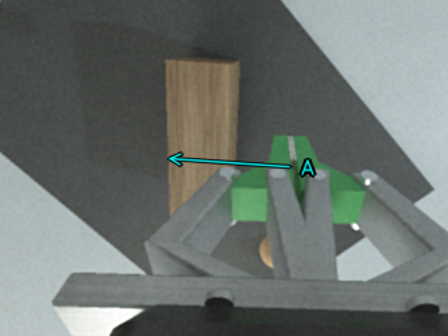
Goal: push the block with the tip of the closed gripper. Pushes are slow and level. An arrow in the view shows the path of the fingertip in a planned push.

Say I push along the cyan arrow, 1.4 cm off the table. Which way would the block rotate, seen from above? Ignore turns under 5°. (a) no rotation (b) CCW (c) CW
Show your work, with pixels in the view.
The push goes from (289, 166) to (170, 158).
In the view, it goes mostly left.
The center of mass is at (206, 137). Projected to the push's height, it's at (210, 132).
The push's line passes below the center of mass.
Pushing left, below the center of mass, turns it clockwise.
Answer: c
